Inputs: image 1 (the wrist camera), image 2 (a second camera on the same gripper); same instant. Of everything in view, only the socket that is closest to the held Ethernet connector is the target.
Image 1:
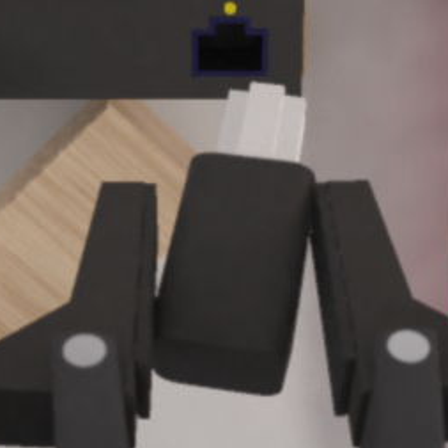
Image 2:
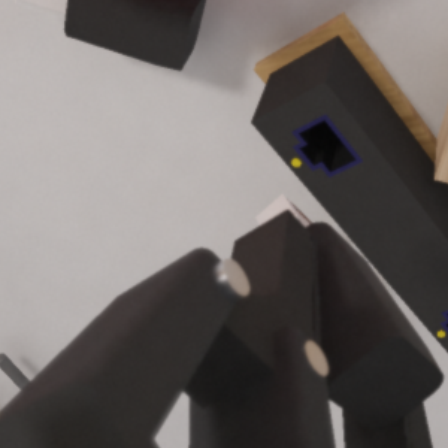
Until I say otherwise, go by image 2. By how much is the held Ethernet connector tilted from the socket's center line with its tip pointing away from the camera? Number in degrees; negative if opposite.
14.3

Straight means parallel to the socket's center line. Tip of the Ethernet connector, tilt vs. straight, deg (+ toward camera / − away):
-14.3°

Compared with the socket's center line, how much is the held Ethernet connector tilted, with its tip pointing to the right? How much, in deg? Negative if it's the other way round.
-27.3

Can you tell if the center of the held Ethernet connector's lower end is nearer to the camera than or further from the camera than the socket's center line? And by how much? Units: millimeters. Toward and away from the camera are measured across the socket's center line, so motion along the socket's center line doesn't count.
nearer, 3 mm

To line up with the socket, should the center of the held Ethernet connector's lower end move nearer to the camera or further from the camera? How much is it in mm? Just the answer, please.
further, 3 mm

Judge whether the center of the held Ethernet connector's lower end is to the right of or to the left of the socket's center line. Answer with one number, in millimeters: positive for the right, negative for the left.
-4
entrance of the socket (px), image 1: (229, 53)
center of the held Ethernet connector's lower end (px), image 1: (267, 107)
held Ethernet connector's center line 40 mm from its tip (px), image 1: (222, 338)
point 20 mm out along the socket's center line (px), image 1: (234, 89)
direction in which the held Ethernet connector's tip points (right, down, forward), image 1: [0.19, -0.70, 0.69]
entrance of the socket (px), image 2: (327, 146)
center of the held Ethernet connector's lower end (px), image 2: (287, 222)
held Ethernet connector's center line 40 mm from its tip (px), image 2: (375, 366)
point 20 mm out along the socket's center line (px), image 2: (312, 206)
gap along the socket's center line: 29 mm
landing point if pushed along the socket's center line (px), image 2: (313, 131)
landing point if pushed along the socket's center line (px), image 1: (256, 50)
